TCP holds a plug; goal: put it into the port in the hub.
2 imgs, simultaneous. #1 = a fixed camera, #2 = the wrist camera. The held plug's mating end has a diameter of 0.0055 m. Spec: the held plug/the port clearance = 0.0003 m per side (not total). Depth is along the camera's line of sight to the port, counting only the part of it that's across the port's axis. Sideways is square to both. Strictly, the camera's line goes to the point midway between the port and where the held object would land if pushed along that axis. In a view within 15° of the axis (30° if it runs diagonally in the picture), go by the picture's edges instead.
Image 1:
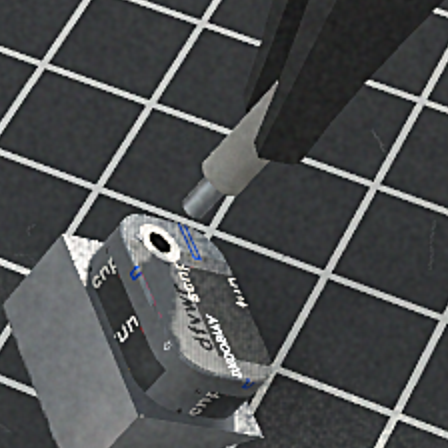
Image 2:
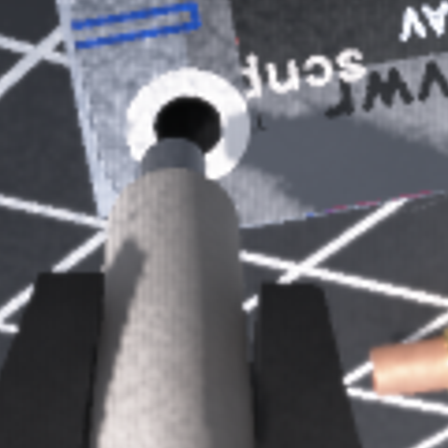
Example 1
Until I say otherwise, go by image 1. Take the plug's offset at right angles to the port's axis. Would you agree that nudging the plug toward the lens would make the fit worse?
No
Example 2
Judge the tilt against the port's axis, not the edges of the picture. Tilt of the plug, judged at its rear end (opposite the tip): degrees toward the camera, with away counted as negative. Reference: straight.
2°
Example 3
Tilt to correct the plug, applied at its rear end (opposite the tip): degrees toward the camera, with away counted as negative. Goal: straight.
-2°
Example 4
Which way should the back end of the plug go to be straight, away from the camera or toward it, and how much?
Away from the camera, 2 degrees.
